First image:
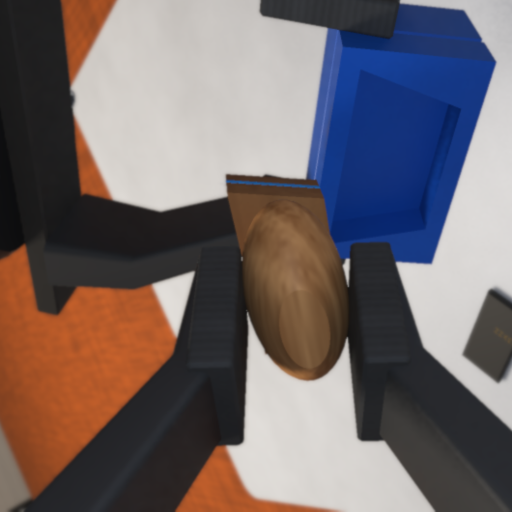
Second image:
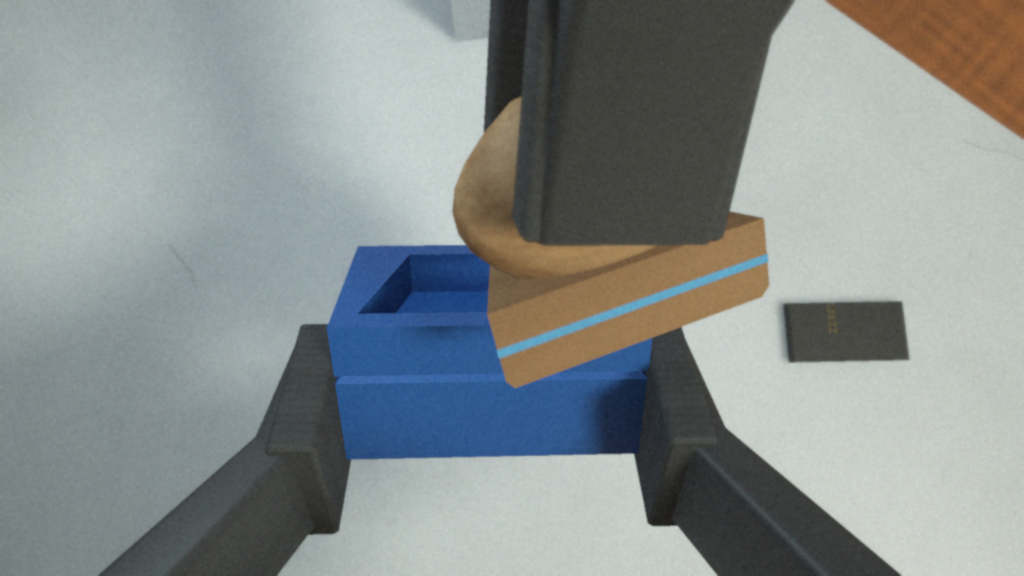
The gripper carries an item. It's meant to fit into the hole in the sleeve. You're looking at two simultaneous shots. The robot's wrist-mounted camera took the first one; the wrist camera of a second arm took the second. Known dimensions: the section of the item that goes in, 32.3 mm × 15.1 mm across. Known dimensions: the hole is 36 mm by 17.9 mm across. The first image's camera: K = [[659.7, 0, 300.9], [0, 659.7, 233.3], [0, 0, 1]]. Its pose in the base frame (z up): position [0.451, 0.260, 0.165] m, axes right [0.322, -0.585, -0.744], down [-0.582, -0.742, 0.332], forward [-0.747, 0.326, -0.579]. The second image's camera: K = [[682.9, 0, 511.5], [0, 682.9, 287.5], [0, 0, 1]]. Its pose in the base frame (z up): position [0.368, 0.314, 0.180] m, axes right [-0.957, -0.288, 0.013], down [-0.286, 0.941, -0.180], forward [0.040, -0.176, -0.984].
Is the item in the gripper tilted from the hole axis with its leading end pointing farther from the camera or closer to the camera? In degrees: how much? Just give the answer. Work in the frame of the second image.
3 degrees closer

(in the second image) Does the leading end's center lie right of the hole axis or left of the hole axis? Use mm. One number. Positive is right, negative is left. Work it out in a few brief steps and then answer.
Leading end at (616, 316), hole at (491, 280)
Gap along the axis ≈ 4.4 mm
Pushed straight in, it lands at (613, 346)
Its miss has a component of 123.7 px right
Scale that way ≈ 7.39 px/mm
Offset = 123.7 / 7.39 = 16.7 mm
Answer: 16.7

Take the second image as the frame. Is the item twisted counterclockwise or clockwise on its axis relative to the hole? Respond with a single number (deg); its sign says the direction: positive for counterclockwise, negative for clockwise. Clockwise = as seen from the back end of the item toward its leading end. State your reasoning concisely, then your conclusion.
Across its leading end, its midline runs from (502, 357) to (723, 277)
Matched to the hole, that would run from (497, 341) to (737, 289)
So it's rolled about 15° counterclockwise
Answer: 15

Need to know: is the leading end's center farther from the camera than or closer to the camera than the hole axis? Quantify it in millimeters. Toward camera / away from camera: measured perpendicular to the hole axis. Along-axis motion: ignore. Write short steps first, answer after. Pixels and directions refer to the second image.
The second image: leading end at (616, 316), hole at (491, 280)
The first image: leading end at (284, 244), hole at (392, 169)
Let g be the gap along the axis, d the offset away from the second image's camera, and s the offset to the right in the second image
s ≈ 16.7 mm
In the second image it looks -4.5 mm out along the axis: 0.88 g + 0.47 d - 0.05 s = -4.5
In the first image it looks -22.2 mm across the axis (right is positive): 0.87 d - 0.48 s = -22.2
Solving: g = 4.5 mm, d = -16.3 mm
Answer: 16.3 mm closer

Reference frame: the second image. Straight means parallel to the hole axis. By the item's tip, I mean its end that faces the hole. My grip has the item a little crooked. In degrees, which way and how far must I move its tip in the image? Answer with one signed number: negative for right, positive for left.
14°

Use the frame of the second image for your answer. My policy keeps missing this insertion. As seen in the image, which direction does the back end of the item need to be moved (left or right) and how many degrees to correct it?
Right, 14 degrees
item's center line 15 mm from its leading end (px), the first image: (294, 285)
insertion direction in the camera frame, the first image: [-0.03, -0.63, 0.78]
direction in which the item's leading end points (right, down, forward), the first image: [-0.13, -0.44, 0.89]
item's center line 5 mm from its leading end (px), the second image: (609, 279)
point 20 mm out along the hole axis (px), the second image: (489, 147)
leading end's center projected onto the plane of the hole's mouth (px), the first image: (284, 229)

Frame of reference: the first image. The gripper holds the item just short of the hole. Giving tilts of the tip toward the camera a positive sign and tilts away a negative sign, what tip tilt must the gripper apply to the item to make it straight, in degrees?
+12°

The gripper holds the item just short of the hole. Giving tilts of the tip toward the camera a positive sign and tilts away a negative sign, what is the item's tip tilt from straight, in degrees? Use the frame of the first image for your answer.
-12°

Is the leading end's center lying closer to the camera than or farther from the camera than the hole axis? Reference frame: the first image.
farther

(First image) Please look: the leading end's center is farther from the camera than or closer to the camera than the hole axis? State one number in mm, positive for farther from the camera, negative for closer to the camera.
10.2
